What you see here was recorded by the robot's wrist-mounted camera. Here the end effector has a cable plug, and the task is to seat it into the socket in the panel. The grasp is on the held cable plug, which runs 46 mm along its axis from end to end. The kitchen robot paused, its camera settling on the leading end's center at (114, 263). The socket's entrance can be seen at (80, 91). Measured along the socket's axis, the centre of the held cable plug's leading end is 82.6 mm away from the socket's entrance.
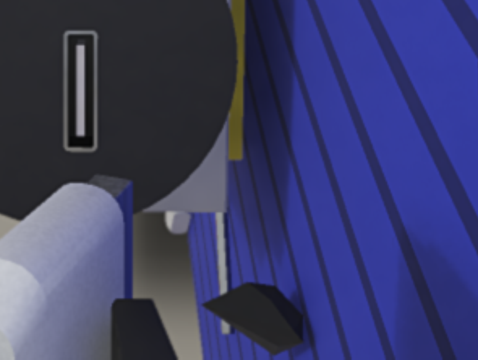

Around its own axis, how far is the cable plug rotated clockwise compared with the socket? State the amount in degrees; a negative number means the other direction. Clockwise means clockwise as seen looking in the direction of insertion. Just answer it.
-0.1
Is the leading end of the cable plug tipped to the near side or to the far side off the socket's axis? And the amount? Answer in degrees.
near side, 2.5°
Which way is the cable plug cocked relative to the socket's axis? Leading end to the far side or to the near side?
near side
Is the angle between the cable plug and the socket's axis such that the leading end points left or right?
right
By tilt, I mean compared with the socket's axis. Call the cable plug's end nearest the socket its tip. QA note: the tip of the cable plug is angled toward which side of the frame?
Right
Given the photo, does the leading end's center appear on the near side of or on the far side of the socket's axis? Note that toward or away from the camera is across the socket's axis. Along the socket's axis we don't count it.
far side
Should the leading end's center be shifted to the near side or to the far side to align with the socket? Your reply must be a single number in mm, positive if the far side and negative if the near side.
-13
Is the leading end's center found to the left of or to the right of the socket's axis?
right
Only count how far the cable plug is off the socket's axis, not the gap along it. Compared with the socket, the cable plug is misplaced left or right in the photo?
Right
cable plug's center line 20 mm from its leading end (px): (69, 320)
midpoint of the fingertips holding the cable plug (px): (41, 337)
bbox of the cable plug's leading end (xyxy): [95, 173, 133, 354]
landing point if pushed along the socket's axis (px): (106, 134)
